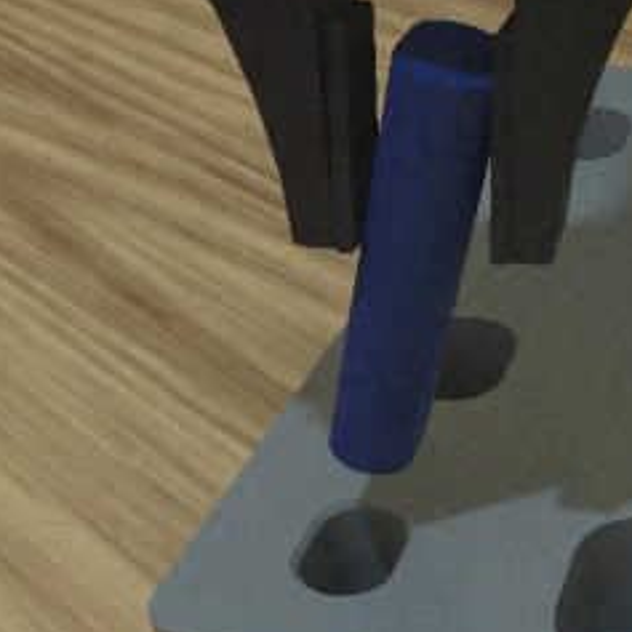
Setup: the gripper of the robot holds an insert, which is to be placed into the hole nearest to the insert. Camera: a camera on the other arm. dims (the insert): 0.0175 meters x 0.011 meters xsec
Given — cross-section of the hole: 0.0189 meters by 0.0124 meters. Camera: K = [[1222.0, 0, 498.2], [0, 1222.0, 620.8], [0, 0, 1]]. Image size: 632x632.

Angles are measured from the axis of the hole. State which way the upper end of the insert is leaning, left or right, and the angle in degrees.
Right, 12 degrees

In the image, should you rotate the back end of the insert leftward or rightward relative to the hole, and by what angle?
Leftward, 12°

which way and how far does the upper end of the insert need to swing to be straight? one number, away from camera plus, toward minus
+5°

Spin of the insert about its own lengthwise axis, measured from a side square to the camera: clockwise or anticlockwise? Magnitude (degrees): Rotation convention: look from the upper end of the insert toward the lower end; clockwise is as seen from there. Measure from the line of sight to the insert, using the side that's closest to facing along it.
Clockwise, 10°

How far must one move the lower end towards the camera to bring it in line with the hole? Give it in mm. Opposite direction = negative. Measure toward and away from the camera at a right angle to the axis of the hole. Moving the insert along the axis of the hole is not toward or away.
8.2

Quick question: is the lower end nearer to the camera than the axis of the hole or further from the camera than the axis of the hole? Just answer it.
Further
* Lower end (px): [378, 433]
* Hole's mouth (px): [354, 544]
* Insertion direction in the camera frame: [-0.01, 0.74, 0.67]
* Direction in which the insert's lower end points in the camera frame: [-0.23, 0.68, 0.70]
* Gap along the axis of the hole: 11.6 mm
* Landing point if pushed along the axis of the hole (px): [383, 504]
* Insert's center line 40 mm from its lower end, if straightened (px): [356, 121]
